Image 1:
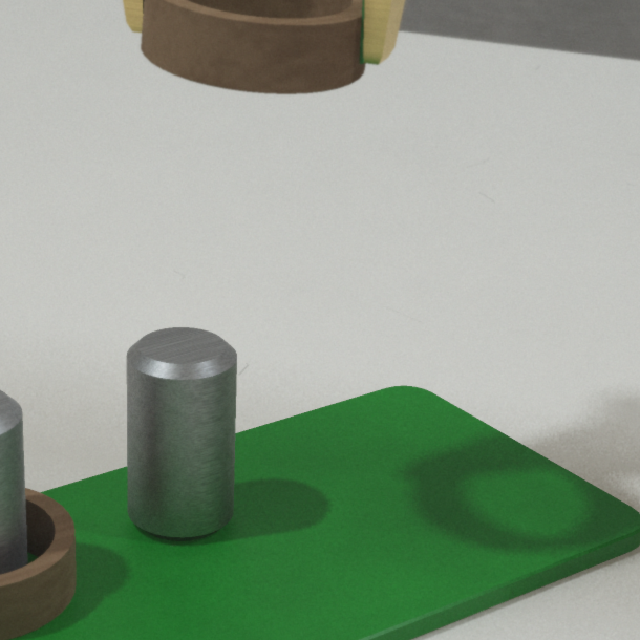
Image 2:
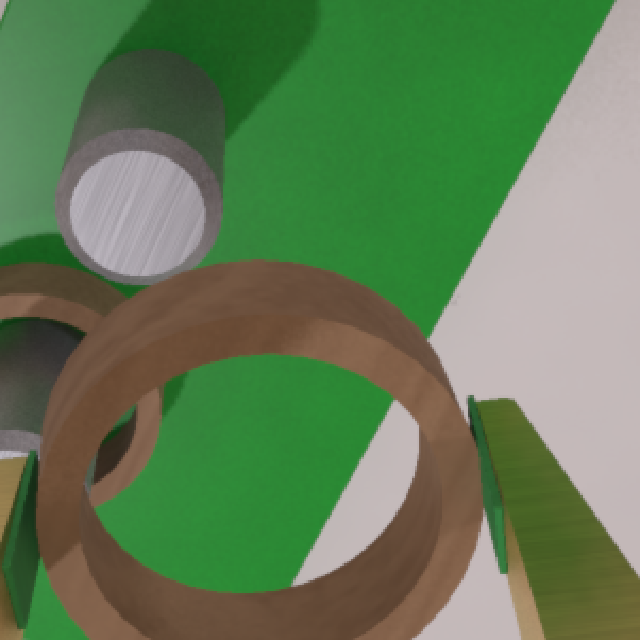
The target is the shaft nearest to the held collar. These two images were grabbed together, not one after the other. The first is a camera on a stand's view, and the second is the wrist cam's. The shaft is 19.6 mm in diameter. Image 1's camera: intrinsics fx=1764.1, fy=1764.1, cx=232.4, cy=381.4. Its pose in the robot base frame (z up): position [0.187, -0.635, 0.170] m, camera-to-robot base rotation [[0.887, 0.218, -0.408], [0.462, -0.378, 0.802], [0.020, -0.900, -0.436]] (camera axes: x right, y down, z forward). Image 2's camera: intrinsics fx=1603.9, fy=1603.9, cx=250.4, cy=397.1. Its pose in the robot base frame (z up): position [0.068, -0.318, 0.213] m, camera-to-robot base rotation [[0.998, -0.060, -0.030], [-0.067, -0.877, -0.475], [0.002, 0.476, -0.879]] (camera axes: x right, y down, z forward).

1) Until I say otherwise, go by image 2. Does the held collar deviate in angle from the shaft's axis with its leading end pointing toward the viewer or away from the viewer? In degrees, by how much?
Away, 1 degree
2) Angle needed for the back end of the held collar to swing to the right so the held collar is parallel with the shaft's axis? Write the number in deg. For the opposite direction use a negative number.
-5
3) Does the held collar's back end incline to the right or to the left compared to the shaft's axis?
Right
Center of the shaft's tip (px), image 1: x=182, y=345
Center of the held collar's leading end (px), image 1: x=252, y=57
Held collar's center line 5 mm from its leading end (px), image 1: x=256, y=27
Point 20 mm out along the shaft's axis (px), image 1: x=183, y=239
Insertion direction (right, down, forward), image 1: [-0.02, 0.90, 0.44]
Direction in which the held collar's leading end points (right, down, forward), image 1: [-0.10, 0.88, 0.46]
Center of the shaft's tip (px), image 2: x=137, y=215
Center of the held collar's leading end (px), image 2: x=251, y=452
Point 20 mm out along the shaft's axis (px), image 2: x=126, y=286
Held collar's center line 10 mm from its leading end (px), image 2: x=261, y=513
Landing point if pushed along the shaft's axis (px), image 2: x=250, y=215
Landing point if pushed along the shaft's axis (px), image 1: x=244, y=363
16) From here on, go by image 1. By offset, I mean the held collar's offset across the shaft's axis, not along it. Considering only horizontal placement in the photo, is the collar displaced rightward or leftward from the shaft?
It's displaced rightward.
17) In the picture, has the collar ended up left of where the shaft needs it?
No
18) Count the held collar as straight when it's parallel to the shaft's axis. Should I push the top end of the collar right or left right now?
Left
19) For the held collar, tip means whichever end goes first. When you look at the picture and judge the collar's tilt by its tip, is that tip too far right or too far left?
The tip is too far left.
